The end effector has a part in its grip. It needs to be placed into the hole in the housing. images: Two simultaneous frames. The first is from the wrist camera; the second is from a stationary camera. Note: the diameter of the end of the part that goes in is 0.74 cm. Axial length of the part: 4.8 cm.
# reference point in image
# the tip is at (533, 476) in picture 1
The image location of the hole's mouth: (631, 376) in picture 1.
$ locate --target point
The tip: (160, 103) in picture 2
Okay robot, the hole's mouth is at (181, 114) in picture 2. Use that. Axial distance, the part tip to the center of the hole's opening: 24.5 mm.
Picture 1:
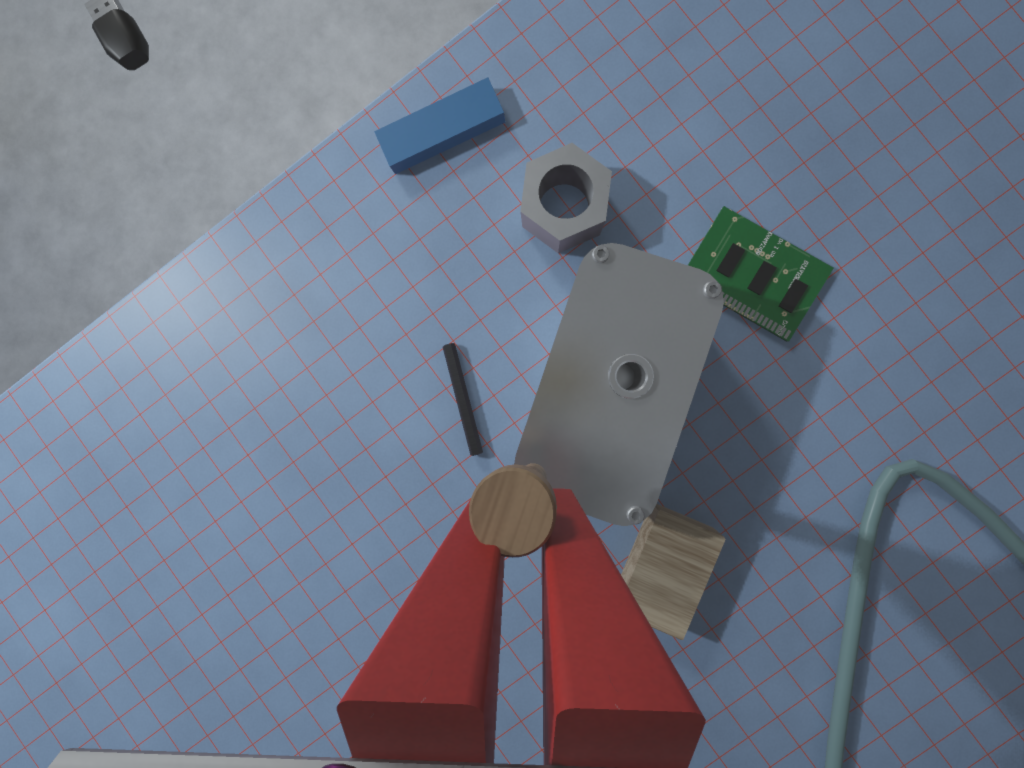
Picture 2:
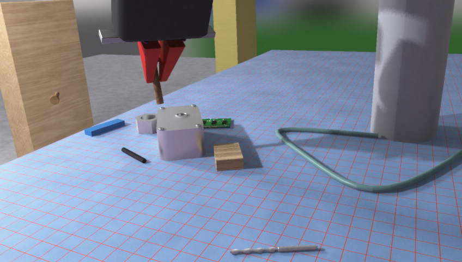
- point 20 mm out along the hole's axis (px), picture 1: (645, 375)
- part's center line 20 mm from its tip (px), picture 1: (526, 487)
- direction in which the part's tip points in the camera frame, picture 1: [0.11, 0.10, 0.99]
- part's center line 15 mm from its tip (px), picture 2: (157, 89)
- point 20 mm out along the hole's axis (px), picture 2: (180, 97)
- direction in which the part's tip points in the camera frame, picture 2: [0.13, 0.95, 0.27]
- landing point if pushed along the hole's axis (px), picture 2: (162, 126)
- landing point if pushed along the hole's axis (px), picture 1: (534, 460)

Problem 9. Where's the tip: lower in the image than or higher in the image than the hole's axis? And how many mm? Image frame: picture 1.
28 mm lower

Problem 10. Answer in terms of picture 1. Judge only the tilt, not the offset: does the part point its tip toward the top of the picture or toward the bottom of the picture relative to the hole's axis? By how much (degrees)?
5° down

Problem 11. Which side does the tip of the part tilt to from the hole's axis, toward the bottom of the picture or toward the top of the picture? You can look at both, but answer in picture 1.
down

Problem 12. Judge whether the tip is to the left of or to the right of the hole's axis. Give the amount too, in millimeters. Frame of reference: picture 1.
32 mm left

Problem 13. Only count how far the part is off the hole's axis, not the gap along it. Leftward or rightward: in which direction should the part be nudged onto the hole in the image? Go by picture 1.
Rightward
